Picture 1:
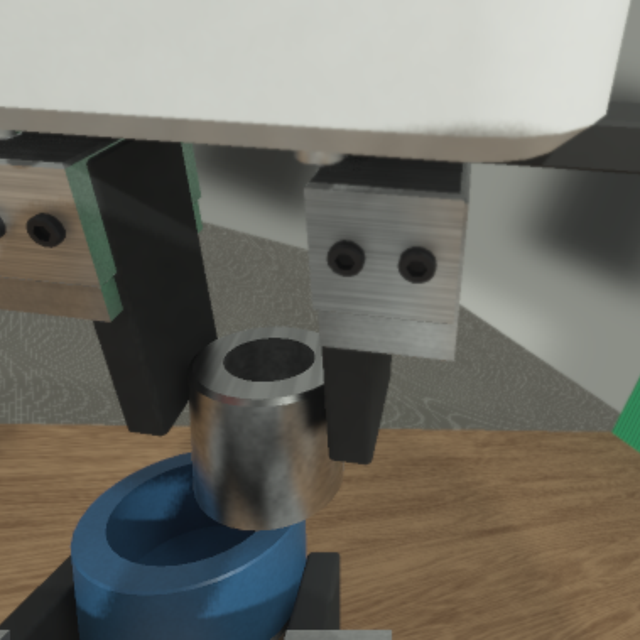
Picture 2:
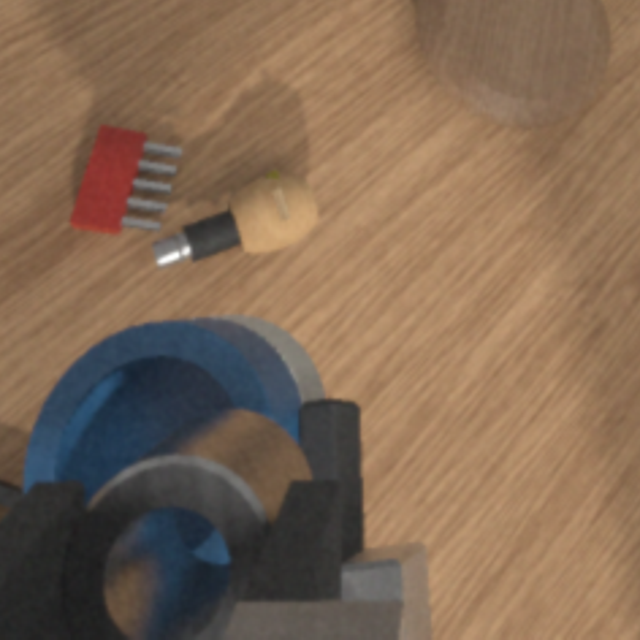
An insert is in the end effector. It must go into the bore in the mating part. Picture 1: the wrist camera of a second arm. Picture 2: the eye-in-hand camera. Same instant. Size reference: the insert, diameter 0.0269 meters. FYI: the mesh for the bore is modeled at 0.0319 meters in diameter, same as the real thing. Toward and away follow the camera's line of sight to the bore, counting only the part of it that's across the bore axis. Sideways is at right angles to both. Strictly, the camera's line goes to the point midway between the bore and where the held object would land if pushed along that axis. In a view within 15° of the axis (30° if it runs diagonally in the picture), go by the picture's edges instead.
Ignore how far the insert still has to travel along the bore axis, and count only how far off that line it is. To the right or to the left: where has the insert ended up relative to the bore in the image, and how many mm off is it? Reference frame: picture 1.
To the right, 14.0 mm
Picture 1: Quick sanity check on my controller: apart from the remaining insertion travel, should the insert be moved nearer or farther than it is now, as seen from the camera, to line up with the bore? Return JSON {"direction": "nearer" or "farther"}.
{"direction": "farther"}
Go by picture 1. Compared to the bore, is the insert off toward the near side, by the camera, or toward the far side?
Toward the near side, 11.4 mm.
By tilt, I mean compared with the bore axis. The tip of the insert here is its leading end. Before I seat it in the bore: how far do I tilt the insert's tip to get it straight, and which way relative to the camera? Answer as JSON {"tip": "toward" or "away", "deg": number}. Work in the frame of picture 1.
{"tip": "toward", "deg": 7}
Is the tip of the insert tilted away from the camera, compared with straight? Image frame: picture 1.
Yes
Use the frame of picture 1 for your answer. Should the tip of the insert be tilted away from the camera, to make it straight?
No
